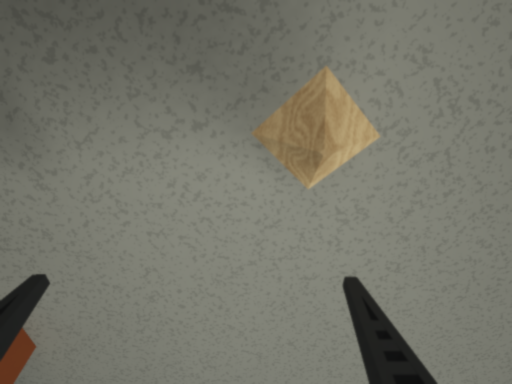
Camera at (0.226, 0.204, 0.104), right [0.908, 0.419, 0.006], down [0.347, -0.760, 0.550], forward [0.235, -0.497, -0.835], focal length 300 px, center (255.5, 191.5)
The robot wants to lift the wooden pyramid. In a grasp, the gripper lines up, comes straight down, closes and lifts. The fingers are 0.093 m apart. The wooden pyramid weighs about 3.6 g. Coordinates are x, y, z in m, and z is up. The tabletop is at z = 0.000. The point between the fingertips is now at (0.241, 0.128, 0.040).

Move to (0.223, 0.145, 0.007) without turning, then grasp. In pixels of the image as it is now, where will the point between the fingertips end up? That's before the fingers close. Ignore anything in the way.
(180, 166)

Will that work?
No

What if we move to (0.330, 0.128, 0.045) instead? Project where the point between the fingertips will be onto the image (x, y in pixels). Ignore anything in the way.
(422, 355)

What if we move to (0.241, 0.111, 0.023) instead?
(189, 271)

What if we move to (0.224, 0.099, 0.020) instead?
(142, 272)

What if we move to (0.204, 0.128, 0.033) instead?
(87, 226)
